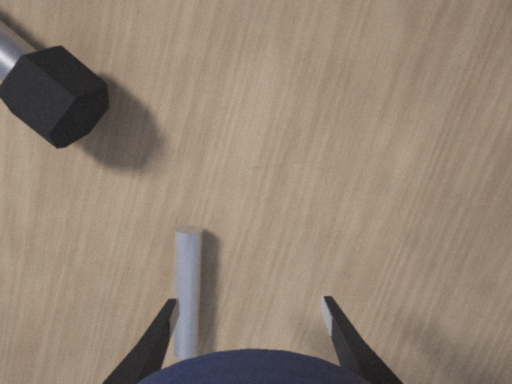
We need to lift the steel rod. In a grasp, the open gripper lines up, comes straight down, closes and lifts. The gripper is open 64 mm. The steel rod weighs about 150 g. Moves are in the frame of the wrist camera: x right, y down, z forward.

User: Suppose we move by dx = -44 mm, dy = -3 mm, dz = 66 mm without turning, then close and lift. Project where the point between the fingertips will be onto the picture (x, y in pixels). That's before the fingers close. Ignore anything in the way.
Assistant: [184, 267]

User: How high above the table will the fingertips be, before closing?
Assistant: 4 mm

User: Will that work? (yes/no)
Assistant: yes

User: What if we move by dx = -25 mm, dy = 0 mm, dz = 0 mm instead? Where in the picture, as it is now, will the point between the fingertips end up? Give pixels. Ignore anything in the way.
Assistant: [194, 304]

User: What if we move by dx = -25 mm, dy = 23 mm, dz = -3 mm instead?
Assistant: [194, 358]

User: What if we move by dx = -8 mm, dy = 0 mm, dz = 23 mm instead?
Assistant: [236, 289]
